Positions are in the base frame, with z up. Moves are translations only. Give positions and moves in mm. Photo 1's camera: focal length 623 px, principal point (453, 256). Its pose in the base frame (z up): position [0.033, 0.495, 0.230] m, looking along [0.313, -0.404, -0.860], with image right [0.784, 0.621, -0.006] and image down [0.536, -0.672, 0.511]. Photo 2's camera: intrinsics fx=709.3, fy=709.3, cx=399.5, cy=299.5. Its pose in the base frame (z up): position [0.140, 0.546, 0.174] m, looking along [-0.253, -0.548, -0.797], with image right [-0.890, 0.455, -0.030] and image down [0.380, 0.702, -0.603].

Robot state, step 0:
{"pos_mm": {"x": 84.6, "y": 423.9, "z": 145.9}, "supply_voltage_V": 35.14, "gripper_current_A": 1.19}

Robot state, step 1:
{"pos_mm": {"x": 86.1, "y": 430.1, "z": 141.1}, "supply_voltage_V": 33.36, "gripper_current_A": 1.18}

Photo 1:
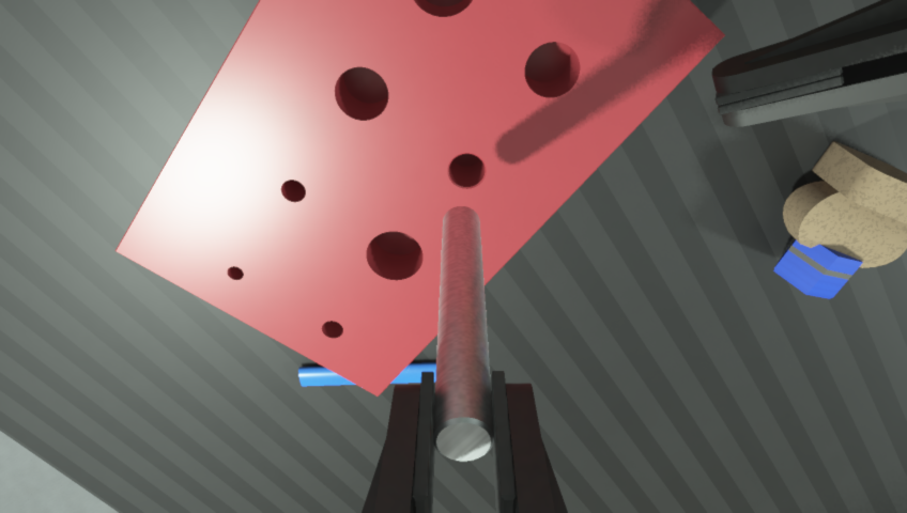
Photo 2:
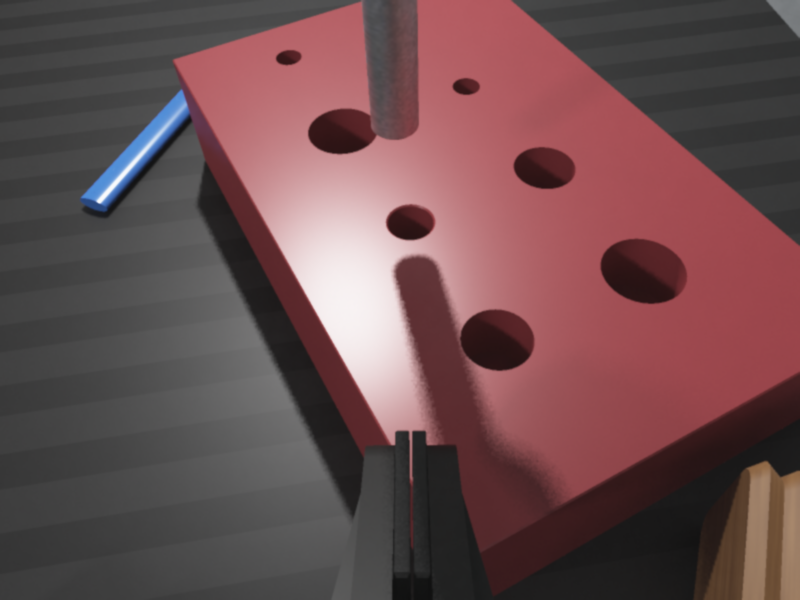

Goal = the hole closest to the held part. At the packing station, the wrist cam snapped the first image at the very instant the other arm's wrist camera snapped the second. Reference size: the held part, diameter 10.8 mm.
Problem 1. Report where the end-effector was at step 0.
{"x": 84.6, "y": 423.9, "z": 145.9}
